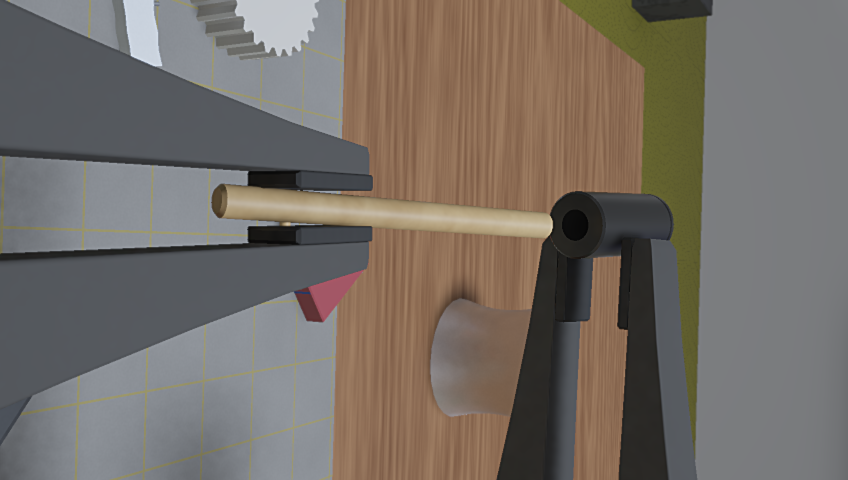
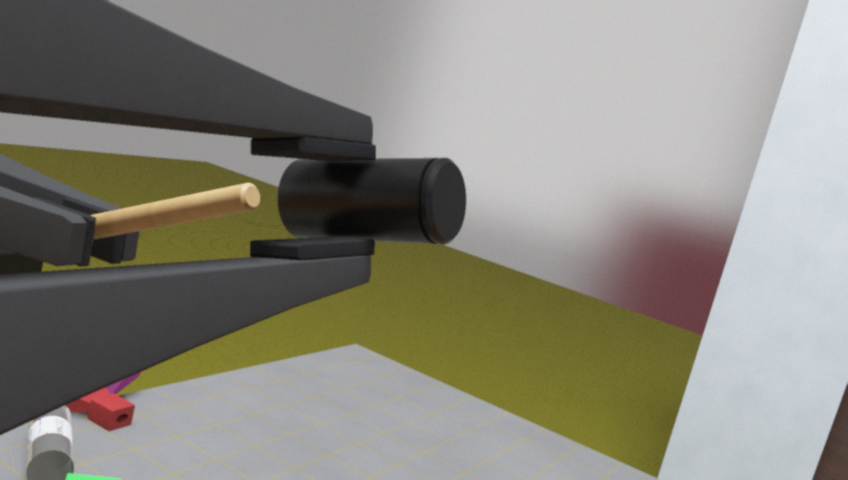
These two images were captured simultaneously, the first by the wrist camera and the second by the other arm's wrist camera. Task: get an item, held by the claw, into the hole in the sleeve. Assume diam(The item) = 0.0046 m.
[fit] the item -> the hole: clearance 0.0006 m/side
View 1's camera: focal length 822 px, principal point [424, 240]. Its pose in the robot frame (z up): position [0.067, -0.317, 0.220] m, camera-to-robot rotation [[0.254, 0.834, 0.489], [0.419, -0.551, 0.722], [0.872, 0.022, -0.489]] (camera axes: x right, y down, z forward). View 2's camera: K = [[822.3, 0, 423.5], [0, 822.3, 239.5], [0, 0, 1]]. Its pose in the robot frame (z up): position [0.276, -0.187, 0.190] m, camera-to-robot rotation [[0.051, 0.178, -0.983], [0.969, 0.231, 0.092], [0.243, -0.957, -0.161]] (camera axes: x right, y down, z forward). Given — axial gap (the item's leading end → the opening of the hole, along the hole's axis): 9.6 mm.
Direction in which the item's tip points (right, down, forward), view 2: [0.85, -0.12, -0.52]
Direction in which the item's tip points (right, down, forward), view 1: [0.80, 0.04, 0.60]
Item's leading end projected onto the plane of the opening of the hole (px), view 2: [300, 197]
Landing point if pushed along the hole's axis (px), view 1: [576, 225]
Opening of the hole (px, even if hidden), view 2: [300, 198]
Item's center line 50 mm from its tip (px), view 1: [288, 206]
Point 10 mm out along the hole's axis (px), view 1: [542, 225]
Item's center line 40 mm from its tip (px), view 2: [96, 226]
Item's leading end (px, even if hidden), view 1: [545, 225]

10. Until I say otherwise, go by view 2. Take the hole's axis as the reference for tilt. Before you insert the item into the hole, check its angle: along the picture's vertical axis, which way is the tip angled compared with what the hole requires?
Up

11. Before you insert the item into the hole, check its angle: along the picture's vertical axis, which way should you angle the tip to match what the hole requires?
Down

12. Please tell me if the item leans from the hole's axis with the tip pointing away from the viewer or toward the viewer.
Toward
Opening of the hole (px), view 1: [575, 225]

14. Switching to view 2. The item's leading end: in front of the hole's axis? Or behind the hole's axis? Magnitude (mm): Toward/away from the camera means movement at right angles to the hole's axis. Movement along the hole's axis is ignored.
0 mm

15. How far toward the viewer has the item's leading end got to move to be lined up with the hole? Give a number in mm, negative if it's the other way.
0
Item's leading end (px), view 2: [252, 196]
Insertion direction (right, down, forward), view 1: [0.70, -0.02, 0.72]

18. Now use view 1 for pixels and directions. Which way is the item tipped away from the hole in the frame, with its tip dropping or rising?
dropping

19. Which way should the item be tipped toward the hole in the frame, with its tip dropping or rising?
rising
